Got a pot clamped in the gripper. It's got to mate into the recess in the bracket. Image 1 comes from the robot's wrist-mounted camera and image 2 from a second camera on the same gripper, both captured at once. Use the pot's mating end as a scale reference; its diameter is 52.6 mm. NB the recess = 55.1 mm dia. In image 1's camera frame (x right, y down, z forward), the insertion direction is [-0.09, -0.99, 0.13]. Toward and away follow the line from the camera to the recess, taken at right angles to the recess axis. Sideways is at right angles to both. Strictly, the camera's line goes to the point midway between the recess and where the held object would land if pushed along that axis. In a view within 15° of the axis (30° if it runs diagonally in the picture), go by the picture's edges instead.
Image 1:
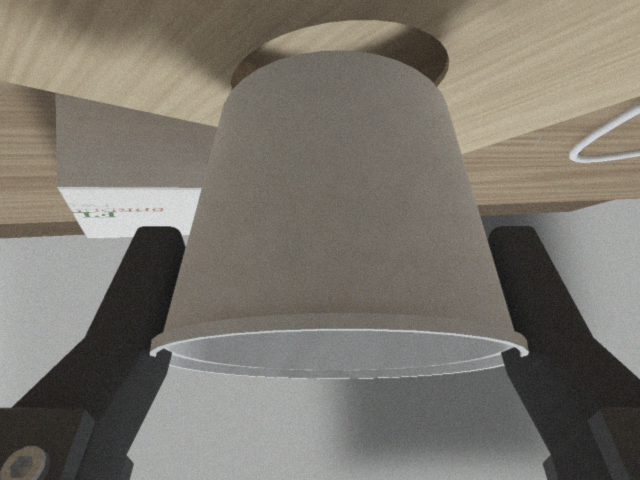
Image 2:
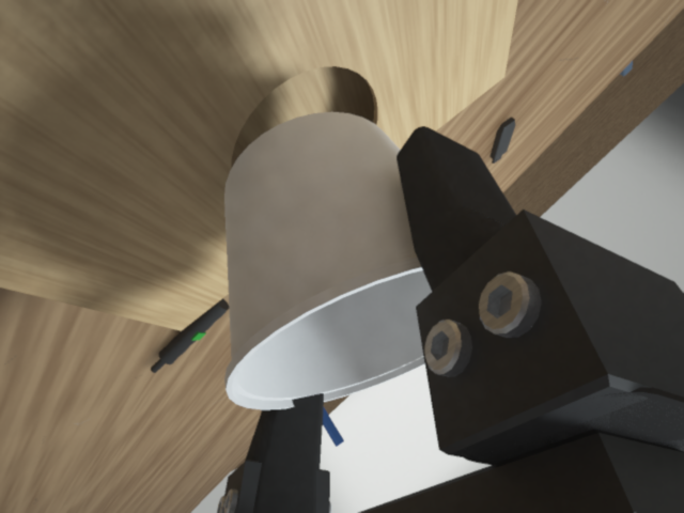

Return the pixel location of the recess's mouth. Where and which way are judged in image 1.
(339, 85)
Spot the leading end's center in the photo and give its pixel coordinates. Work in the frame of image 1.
(334, 134)
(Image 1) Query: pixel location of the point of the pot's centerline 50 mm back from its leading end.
(336, 349)
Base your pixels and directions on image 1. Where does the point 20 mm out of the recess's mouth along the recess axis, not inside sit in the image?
(346, 160)
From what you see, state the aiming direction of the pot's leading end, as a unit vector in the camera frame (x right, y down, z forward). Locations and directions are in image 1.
[0.00, -0.93, 0.37]
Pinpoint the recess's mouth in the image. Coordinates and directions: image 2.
(310, 150)
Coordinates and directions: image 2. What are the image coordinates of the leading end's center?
(314, 189)
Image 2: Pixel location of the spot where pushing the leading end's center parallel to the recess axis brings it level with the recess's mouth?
(288, 158)
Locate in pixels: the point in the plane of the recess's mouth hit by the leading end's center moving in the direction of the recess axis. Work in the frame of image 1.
(327, 71)
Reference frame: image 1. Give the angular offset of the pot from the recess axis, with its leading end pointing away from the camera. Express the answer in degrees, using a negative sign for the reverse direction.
+15
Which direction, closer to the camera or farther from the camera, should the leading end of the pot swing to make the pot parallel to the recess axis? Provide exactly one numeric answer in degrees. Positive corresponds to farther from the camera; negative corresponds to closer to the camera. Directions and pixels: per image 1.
-15
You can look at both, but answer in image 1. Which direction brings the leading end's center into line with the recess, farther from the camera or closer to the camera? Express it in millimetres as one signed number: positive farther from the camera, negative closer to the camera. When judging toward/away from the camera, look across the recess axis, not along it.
+8
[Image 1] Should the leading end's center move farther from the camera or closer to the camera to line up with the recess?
Farther
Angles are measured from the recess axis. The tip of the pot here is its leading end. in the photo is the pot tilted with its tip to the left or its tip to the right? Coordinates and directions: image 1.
right
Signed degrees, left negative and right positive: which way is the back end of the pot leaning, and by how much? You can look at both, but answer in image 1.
-4°
